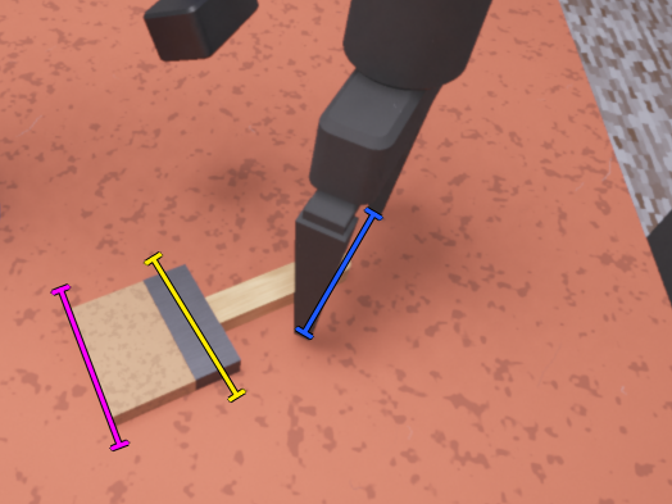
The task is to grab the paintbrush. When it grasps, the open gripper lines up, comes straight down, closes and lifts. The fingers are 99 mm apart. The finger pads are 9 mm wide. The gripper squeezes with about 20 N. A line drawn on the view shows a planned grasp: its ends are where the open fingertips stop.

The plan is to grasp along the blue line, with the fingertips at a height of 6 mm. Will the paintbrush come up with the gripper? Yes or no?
No
